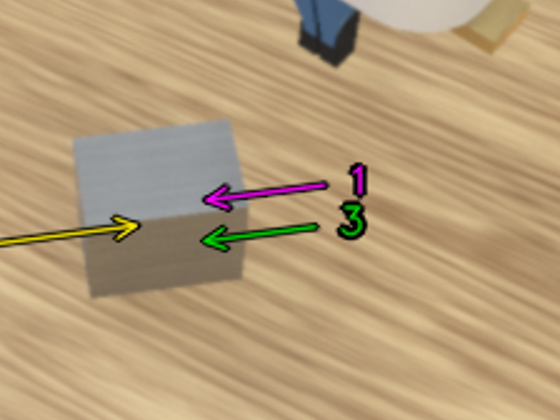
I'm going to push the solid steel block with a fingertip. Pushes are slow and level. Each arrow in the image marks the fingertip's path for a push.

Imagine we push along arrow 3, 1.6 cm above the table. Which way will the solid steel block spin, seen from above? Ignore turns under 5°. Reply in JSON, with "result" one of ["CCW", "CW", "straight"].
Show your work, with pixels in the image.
The push goes from [315, 226] to [204, 241].
In the image, it goes mostly left.
The center of mass is at [159, 210].
The push's line passes below the center of mass.
Pushing left, below the center of mass, turns it clockwise.
Answer: {"result": "CW"}
